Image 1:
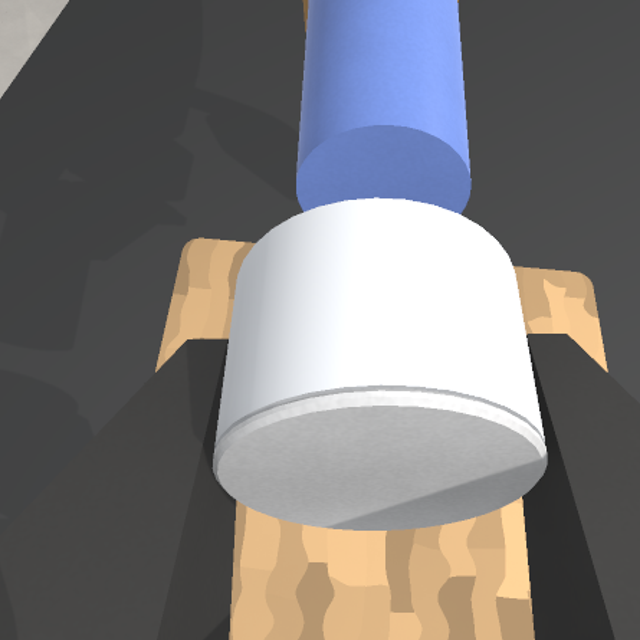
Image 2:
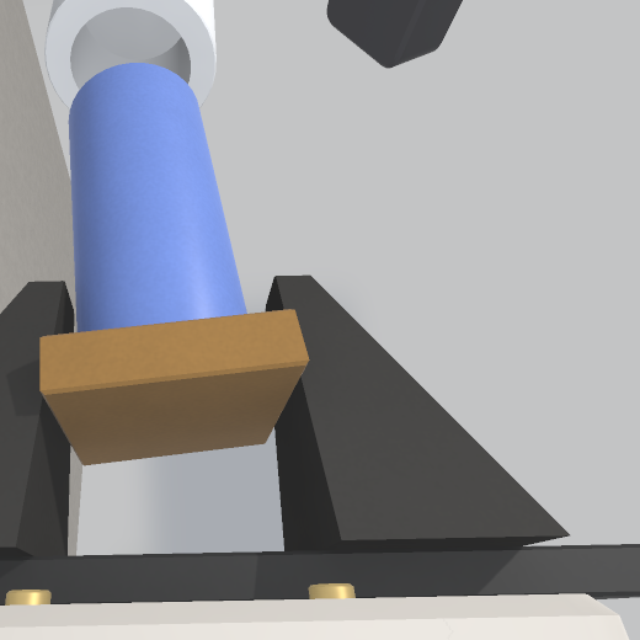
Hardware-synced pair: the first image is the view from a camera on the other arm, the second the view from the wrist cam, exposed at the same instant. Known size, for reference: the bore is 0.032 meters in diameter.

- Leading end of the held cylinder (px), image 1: [383, 193]
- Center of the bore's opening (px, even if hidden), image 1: [376, 303]
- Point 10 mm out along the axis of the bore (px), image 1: [375, 258]
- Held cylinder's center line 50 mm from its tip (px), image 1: [382, 8]
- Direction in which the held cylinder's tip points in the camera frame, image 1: [-0.01, 0.92, -0.39]
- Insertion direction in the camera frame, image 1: [0.01, 0.86, -0.51]
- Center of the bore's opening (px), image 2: [130, 69]
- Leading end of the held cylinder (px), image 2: [135, 125]
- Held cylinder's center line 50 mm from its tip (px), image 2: [158, 297]
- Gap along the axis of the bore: 23.6 mm
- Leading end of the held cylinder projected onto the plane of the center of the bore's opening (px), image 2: [139, 63]
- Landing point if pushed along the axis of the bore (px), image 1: [386, 295]
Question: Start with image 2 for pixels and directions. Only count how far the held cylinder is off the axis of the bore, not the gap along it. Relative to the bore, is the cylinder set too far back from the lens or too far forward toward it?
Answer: Too far forward toward the lens, 1.9 mm.
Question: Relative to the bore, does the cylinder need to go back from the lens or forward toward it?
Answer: Back from the lens, 1.9 mm.
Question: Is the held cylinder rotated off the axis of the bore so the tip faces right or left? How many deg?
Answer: Left, 8°
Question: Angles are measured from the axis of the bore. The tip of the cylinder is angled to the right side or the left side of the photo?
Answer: It is angled to the left side.
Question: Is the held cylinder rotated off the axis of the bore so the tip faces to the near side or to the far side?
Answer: Far side
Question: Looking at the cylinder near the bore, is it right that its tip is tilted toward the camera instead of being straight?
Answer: No
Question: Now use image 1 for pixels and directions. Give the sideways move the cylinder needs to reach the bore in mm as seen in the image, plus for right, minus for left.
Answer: -1.7 mm
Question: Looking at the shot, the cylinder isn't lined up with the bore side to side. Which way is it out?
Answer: Right
